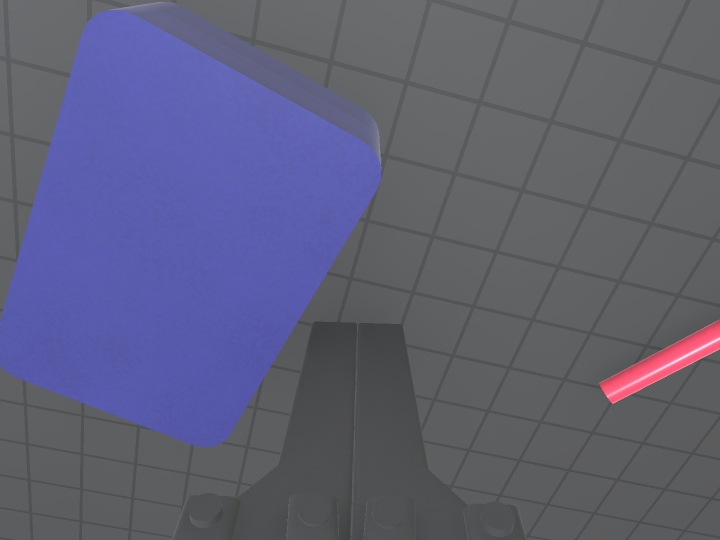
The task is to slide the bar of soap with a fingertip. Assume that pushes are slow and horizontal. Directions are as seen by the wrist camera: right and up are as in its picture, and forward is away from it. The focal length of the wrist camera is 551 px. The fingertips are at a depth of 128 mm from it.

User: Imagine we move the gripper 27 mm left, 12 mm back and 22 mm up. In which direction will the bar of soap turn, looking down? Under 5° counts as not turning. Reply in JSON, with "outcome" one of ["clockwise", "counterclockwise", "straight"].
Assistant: {"outcome": "straight"}
